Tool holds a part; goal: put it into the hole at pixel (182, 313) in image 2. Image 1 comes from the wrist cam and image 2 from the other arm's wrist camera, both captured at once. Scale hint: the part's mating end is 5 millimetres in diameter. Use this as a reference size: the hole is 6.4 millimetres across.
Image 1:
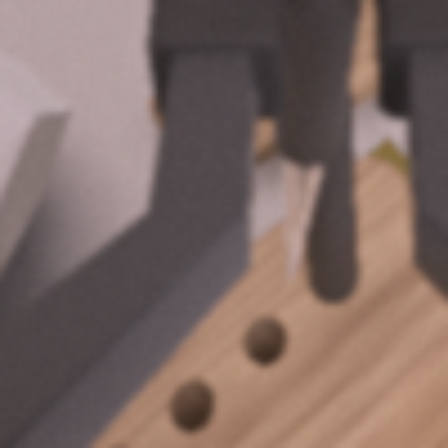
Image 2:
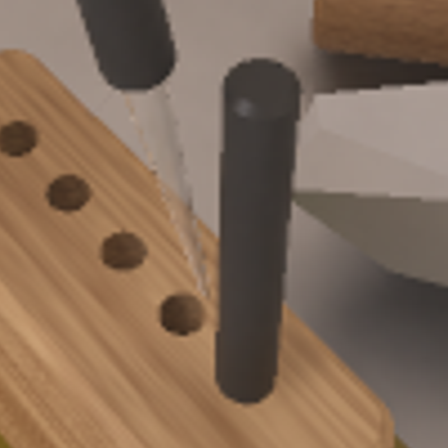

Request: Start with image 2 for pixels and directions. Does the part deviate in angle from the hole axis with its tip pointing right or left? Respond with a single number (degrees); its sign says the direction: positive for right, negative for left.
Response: 8

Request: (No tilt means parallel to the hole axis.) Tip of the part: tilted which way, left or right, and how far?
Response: 8° to the right
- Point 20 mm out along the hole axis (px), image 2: (181, 229)
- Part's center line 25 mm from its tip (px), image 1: (297, 216)
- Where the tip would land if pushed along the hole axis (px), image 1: (293, 316)

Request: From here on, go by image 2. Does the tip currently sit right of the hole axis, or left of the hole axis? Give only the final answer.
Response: Right

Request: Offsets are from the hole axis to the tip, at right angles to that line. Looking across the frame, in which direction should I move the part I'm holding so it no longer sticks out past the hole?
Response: To the left.
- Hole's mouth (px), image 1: (265, 340)
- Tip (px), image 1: (289, 279)
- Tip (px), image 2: (206, 294)

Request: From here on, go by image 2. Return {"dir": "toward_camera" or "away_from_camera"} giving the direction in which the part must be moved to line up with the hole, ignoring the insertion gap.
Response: {"dir": "away_from_camera"}

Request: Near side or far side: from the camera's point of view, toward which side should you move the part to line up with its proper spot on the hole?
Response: Far side
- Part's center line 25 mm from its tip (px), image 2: (177, 196)

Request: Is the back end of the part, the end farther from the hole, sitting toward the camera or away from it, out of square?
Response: Toward the camera

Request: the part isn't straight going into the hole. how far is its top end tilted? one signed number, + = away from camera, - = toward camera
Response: -5°
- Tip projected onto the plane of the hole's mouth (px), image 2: (205, 340)

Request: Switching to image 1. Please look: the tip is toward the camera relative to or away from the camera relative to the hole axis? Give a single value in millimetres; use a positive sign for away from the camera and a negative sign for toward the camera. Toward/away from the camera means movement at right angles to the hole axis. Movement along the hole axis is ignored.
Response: 2.3

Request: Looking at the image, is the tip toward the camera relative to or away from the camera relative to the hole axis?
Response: Away
